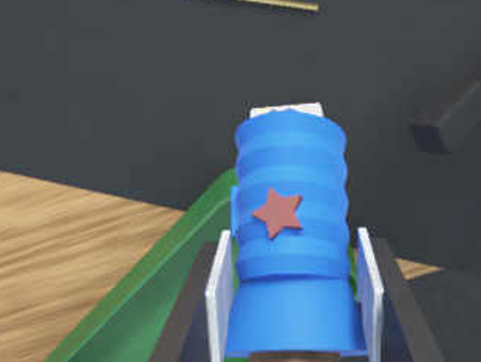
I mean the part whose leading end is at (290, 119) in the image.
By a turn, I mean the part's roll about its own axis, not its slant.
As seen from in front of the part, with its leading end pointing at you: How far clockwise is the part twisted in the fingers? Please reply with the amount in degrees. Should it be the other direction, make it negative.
8
